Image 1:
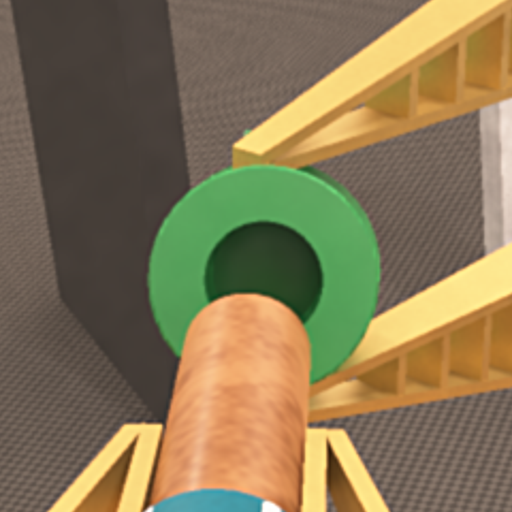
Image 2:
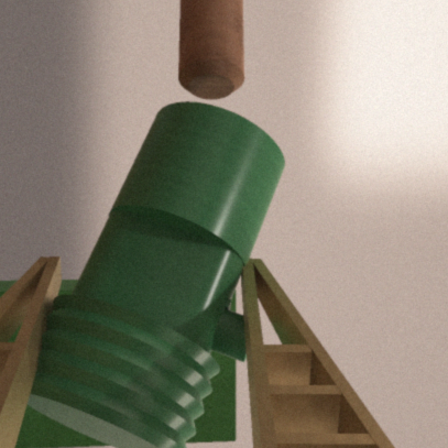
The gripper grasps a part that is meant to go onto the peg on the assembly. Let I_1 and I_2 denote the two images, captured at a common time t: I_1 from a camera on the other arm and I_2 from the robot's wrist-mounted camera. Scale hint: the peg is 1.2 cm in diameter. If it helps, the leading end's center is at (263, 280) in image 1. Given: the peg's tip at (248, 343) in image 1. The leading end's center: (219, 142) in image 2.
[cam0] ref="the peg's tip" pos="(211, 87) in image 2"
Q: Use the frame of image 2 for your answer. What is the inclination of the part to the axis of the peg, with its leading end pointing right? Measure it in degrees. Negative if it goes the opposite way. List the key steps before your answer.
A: Leading end at (219, 142)
50 mm back along its center line: (99, 421)
If it were straight, that would be at (220, 444)
The difference has a component of 122.7 px left
At about 6.9 px/mm, that's 122.7 / 6.9 = 17.8 mm
Its tail end leans asin(17.8 / 50) = 21° that way, so its leading end points right
Answer: 21
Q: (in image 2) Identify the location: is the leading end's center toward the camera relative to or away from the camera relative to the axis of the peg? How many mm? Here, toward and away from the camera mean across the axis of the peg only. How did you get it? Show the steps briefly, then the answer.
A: Image 2: leading end at (219, 142), peg at (211, 87)
Image 1: leading end at (263, 280), peg at (248, 343)
Let g be the gap along the axis, d the offset away from image 2's camera, and s the offset to the right in image 2
s ≈ 1.5 mm
In image 2 it looks 9.5 mm out along the axis: 0.83 g + 0.56 d = 9.5
In image 1 it looks 0.7 mm across the axis (right is positive): -1.0 d - 0.09 s = 0.7
Solving: g = 12.0 mm, d = -0.8 mm
Answer: Toward, 0.8 mm
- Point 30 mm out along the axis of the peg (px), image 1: (263, 229)
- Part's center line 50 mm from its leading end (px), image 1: (272, 265)
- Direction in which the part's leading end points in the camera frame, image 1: [-0.01, 0.03, -1.00]
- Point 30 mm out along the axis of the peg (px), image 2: (211, 241)
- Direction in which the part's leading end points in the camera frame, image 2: [0.36, -0.83, 0.42]
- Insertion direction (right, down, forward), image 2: [0.01, -0.88, 0.47]
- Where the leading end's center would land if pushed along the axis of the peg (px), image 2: (219, 84)
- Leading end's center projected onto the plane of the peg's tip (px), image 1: (257, 330)
